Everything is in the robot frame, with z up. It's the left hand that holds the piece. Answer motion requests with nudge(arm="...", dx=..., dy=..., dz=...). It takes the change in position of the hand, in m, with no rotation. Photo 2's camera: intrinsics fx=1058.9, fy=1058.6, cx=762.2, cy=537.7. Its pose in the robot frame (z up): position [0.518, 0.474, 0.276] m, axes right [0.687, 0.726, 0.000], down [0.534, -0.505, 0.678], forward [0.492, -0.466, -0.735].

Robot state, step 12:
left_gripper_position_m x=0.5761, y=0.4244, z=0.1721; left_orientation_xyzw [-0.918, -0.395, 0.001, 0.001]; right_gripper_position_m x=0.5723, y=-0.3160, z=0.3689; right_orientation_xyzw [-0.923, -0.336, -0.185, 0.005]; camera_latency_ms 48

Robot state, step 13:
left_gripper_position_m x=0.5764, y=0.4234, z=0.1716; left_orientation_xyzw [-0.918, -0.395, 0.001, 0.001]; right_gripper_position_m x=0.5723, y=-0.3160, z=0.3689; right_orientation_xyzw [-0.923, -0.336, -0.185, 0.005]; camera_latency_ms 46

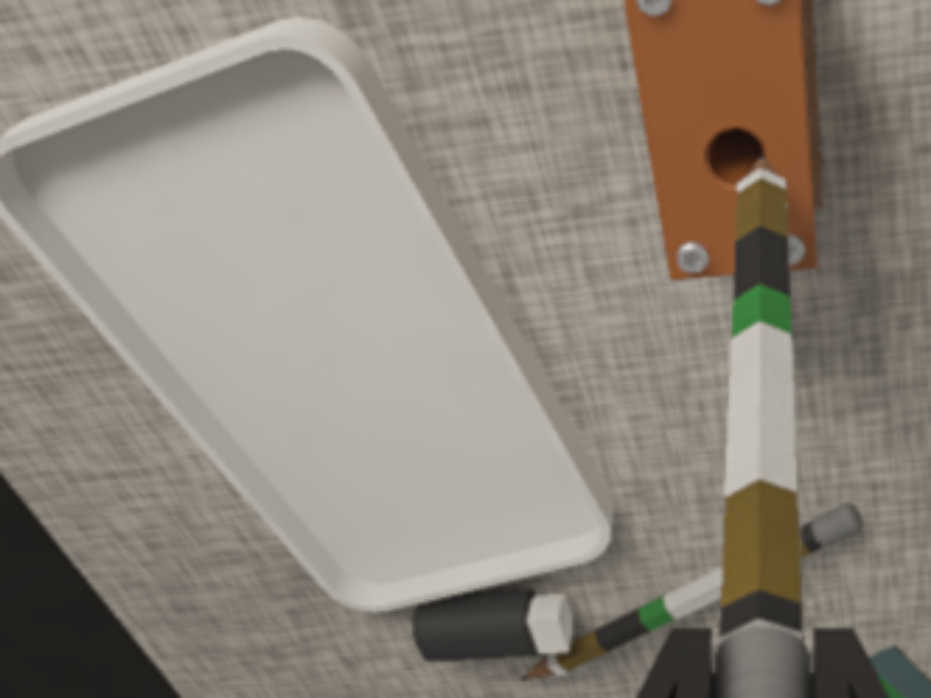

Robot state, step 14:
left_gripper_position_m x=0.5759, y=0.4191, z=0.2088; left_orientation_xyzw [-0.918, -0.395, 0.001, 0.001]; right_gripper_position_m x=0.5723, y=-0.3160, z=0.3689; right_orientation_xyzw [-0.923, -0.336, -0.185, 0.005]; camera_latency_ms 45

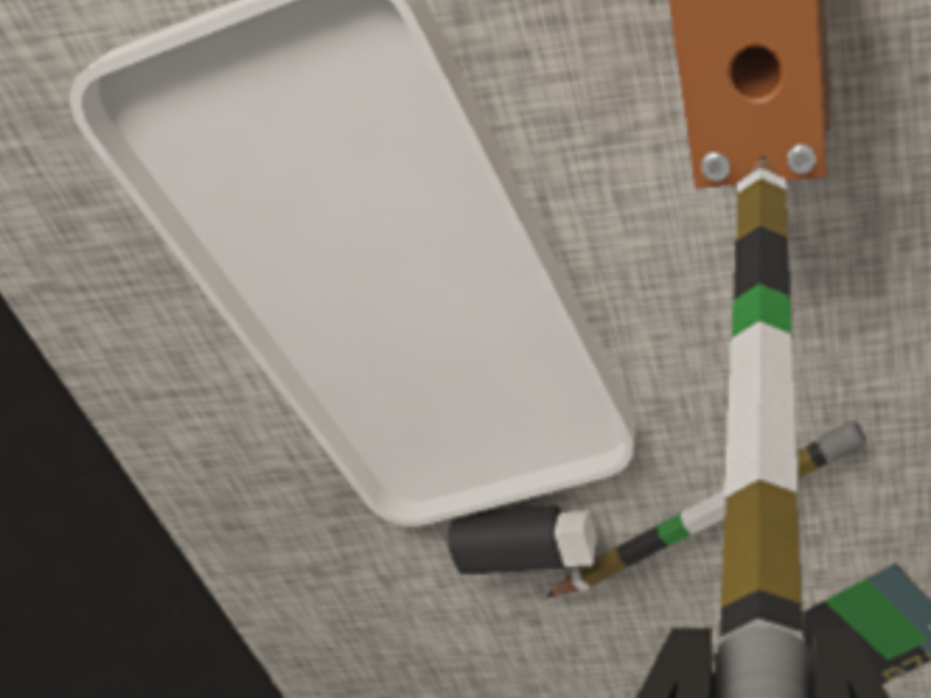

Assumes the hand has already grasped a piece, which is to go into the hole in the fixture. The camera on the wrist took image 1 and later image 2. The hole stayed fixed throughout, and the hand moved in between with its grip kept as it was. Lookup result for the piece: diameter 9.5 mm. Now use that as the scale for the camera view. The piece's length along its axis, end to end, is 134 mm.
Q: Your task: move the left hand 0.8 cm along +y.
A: nudge(arm="left", dx=0.0000, dy=0.0080, dz=0.0000)
